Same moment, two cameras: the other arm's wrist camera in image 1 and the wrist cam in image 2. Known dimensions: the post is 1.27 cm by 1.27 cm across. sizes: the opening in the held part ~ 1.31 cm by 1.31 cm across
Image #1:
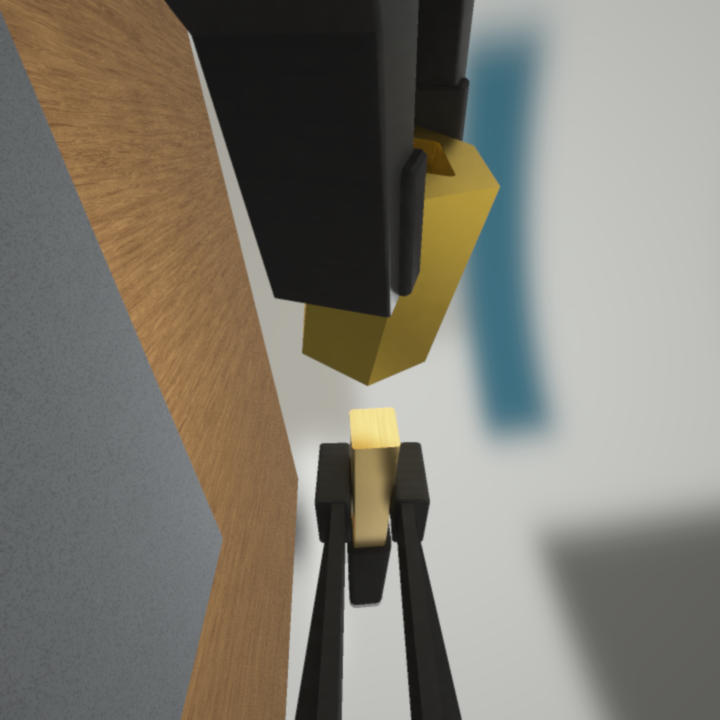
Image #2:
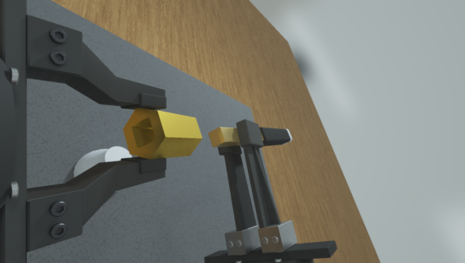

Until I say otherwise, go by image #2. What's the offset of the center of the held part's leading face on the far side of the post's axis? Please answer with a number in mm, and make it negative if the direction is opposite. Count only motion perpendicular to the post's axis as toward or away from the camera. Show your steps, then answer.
Image #2: leading end at (183, 135), post at (216, 137)
Image #1: leading end at (362, 333), post at (374, 427)
Let g be the gap along the axis, d the offset away from image #2's camera, and s the offset downward in image #2
s ≈ -1.5 mm
In image #2 it looks 21.9 mm out along the axis: 0.58 g + 0.82 d + 0.01 s = 21.9
In image #1 it looks -3.7 mm across the axis (right is positive): -0.97 d - 0.24 s = -3.7
Solving: g = 31.9 mm, d = 4.2 mm
=> 4.2

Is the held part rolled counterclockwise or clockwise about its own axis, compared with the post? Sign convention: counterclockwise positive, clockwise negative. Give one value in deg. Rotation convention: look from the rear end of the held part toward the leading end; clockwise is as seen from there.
-1

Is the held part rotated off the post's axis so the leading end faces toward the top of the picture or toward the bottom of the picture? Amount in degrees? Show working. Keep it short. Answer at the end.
Leading end at (183, 135)
30 mm back along its center line: (153, 133)
If it were straight, that would be at (147, 135)
The difference has a component of 1.5 px toward the top of the picture
At about 1.77 px/mm, that's 1.5 / 1.77 = 0.8 mm
Its rear end leans asin(0.8 / 30) = 2° that way, so its leading end points toward the bottom of the picture
=> 2° down

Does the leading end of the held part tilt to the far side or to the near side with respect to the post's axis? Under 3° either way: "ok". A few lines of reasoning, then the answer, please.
Leading end at (183, 135)
30 mm back along its center line: (153, 133)
If it were straight, that would be at (147, 135)
The difference has a component of 5.5 px to the near side
At about 1.19 px/mm, that's 5.5 / 1.19 = 4.6 mm
Its rear end leans asin(4.6 / 30) = 9° that way, so its leading end points to the far side
=> Far side
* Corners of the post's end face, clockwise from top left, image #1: (349, 409), (394, 407), (400, 446), (352, 449)
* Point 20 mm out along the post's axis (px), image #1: (376, 379)
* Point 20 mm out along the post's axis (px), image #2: (200, 137)
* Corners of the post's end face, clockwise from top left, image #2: (207, 133), (219, 126), (225, 141), (212, 147)
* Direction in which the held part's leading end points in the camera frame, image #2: [0.39, 0.04, 0.92]
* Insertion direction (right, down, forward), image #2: [0.53, 0.01, 0.85]
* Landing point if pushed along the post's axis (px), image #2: (211, 135)
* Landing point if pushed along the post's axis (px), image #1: (361, 419)

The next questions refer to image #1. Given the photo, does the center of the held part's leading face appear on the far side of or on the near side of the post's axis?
Far side

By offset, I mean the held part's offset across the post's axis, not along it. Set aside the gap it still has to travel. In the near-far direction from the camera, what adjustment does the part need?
Move it nearer the camera.
